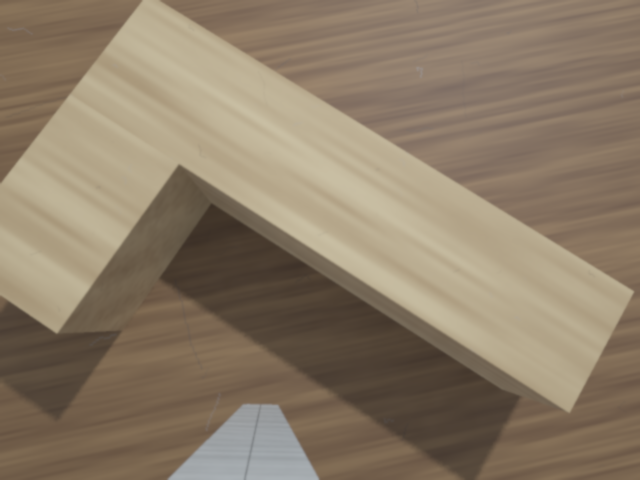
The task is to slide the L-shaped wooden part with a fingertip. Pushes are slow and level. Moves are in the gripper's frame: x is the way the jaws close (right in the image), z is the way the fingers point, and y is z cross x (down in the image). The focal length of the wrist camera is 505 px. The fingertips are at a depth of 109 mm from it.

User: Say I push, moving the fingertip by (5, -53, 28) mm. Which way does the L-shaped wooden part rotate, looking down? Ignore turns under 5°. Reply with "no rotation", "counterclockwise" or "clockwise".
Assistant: counterclockwise
